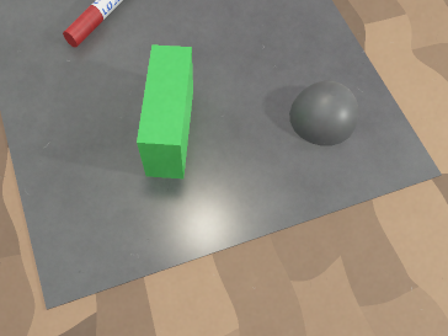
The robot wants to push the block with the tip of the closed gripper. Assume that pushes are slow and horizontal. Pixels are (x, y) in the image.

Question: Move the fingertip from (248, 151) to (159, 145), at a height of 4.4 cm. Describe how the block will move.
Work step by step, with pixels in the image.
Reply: In the image, it goes mostly left.
The center of mass is at (168, 113). Projected to the push's height, it's at (165, 96).
The push's line passes below the center of mass.
Pushing left, below the center of mass, turns it clockwise.
Answer: It slides, and turns clockwise by about 20° (seen from above).
